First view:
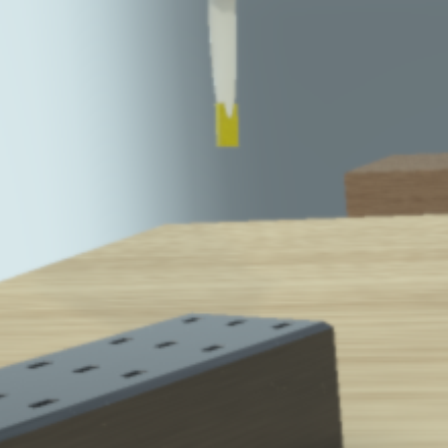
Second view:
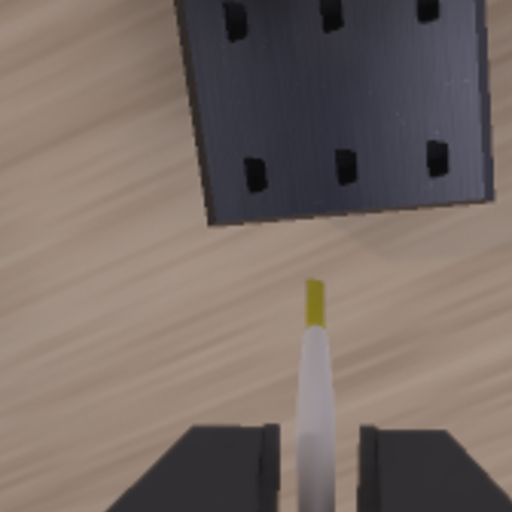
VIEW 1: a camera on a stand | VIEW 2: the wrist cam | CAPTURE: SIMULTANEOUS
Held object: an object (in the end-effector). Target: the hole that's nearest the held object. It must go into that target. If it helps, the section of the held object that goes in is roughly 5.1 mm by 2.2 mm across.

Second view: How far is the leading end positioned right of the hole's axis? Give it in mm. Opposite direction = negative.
-4

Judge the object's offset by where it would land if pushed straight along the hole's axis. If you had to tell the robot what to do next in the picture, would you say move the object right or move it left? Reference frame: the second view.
I'd say move it right.

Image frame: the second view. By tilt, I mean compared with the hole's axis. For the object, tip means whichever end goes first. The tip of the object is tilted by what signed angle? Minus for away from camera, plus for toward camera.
+5°

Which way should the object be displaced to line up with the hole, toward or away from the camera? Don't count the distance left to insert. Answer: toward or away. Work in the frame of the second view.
away
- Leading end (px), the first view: [227, 146]
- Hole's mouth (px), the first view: [235, 322]
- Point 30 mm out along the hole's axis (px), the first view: [223, 191]
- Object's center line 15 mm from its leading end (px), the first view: [224, 77]
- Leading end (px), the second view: [314, 295]
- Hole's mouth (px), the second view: [346, 167]
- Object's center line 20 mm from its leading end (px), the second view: [315, 396]
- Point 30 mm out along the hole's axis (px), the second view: [347, 266]
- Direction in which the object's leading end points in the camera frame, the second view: [0.02, -0.60, 0.80]
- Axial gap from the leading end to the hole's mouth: 40 mm
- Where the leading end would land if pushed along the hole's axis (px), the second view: [318, 157]
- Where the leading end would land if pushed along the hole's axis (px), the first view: [243, 325]

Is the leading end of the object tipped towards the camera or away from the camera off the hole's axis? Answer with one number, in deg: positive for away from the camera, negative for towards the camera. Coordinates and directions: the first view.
-4

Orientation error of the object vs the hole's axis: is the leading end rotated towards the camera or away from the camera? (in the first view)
Towards
